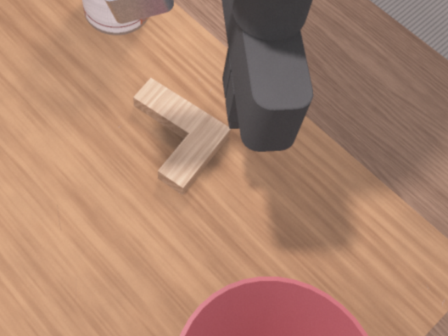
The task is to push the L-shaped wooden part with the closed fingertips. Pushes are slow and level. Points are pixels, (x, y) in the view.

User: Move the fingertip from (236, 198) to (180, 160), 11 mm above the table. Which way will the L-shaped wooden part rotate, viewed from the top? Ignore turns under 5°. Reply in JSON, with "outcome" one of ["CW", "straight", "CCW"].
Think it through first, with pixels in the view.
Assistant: In the view, it goes mostly left.
The center of mass is at (182, 132).
The push's line passes below the center of mass.
Pushing left, below the center of mass, turns it clockwise.
Answer: {"outcome": "CW"}
